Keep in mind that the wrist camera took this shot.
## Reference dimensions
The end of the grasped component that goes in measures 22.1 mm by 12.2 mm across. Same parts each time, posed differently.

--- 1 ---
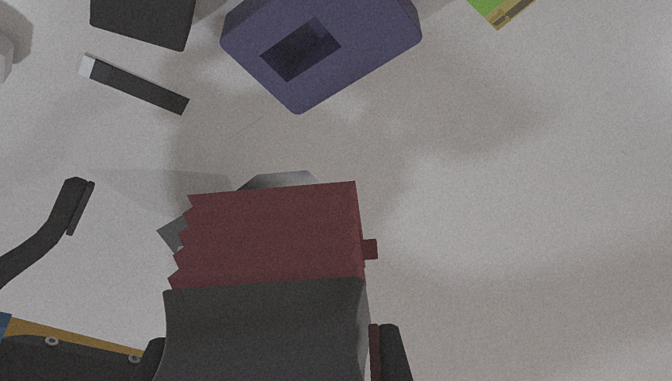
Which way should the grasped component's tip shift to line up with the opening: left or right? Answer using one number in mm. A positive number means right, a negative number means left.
+1.7
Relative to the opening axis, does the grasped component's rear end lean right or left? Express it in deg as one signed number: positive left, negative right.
0.0
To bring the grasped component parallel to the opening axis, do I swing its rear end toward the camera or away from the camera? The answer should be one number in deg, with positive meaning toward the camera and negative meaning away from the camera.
0.0
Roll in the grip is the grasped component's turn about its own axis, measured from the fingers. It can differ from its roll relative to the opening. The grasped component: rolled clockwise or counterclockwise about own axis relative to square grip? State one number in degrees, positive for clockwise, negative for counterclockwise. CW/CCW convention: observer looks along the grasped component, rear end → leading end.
0.0
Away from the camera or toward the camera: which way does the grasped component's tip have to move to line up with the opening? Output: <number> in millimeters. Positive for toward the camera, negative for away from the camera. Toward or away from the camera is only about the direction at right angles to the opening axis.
-1.6
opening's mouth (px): [300, 51]

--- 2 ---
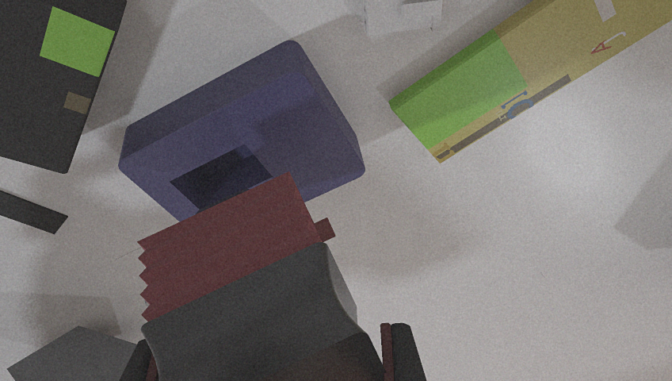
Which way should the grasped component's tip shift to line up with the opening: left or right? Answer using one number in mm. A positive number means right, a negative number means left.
-1.7
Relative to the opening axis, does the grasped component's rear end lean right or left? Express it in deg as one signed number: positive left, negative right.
-9.3
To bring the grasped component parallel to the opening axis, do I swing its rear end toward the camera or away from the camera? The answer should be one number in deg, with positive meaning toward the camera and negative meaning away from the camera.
-7.2
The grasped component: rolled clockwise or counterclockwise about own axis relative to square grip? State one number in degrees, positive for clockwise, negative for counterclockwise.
-10.0
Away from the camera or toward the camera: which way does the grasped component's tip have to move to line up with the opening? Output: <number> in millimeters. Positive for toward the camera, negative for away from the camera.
+1.1
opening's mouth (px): [221, 179]

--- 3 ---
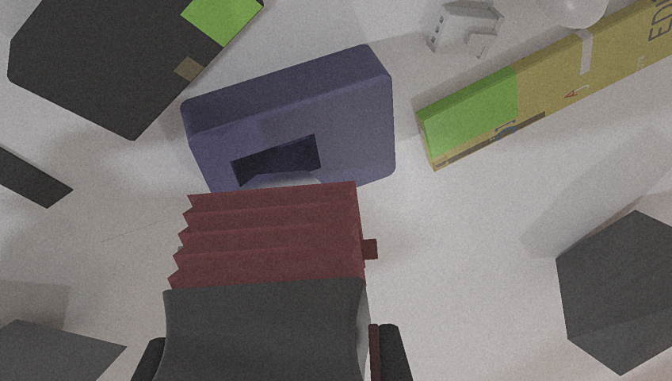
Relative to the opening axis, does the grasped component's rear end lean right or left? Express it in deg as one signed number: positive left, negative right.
+19.1
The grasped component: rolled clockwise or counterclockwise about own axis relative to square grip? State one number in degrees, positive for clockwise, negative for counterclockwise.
0.0
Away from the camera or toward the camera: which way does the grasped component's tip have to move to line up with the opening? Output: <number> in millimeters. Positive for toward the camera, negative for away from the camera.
-6.2
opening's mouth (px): [277, 164]

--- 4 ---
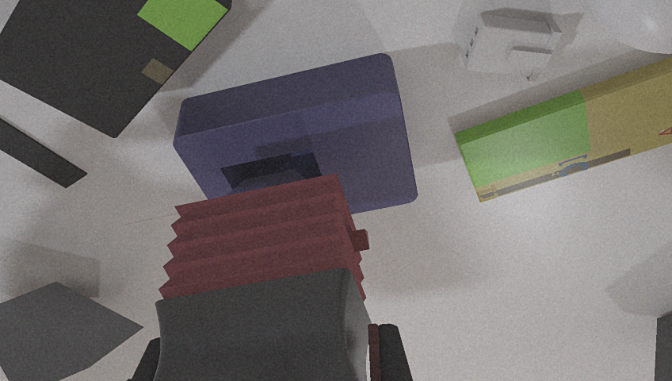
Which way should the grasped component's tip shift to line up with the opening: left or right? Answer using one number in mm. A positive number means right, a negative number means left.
+0.1
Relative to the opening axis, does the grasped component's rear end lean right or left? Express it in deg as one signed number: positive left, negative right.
+0.1
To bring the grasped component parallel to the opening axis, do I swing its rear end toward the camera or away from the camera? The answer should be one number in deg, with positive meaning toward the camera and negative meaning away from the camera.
0.0
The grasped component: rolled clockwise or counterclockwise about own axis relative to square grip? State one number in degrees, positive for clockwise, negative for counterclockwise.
-6.3
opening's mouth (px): [274, 176]

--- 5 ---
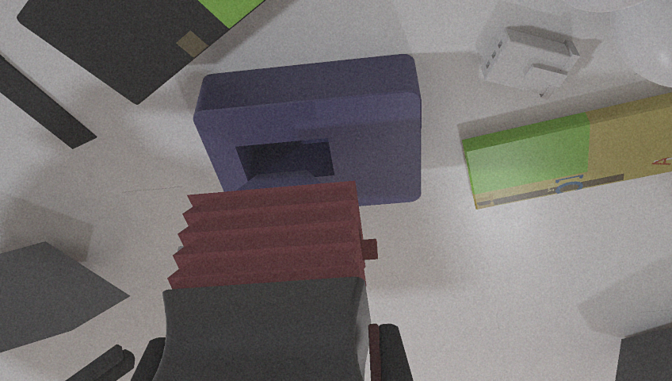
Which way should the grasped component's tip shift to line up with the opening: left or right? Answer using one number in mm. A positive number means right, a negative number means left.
0.0
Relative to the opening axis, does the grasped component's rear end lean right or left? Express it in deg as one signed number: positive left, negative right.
0.0
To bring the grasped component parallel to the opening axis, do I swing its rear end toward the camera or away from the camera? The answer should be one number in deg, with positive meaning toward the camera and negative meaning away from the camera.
0.0
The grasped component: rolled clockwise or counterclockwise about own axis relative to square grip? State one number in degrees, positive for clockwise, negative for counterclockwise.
0.0
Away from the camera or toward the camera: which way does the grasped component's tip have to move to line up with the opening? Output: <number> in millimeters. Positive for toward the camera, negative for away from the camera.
0.0
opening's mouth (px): [286, 161]

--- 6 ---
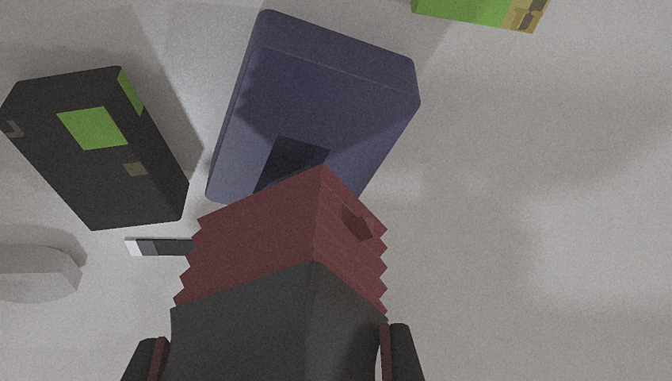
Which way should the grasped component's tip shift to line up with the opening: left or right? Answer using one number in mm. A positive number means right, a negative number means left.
-2.2
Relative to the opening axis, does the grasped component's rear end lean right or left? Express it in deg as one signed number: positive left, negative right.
+4.0
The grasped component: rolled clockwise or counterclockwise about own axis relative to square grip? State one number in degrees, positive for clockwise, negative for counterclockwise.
-27.7
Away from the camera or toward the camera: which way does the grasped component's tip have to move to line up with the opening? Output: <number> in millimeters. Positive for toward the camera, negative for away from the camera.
-3.0
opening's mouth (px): [289, 172]

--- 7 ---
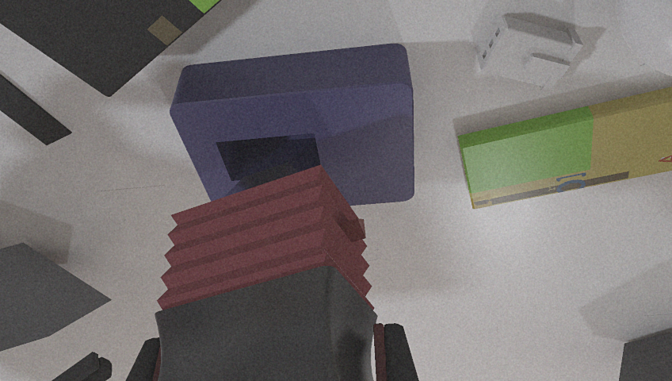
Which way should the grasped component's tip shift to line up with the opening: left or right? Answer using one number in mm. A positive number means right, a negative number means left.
-0.8
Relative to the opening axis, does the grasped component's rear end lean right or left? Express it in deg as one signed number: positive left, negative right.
-3.7
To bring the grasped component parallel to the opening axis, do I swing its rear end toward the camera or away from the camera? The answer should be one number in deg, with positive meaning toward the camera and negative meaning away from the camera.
+1.8
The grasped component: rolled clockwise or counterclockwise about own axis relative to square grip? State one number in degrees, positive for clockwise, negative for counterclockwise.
-16.3
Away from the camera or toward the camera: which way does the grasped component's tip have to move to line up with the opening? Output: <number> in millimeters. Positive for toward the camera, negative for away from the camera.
+4.7
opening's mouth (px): [270, 158]

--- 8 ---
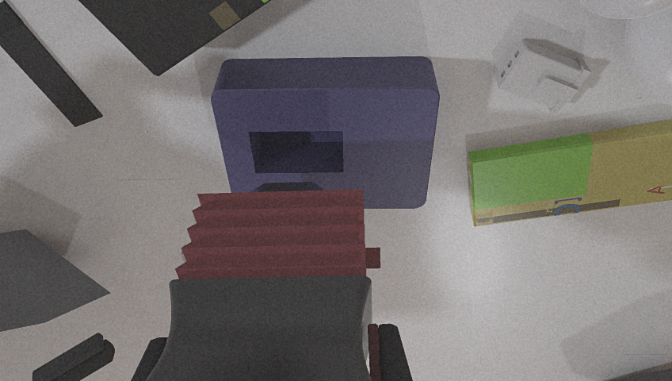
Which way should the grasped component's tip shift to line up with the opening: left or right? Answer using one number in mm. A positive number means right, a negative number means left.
+0.8
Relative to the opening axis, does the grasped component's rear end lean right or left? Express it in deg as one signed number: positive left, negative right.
0.0
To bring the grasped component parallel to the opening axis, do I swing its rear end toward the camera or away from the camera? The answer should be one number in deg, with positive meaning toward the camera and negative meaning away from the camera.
0.0
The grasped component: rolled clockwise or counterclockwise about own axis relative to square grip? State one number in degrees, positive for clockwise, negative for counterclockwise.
+4.1
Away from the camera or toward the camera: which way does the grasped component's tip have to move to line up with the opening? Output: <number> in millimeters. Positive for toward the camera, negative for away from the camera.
+7.1
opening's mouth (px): [297, 152]
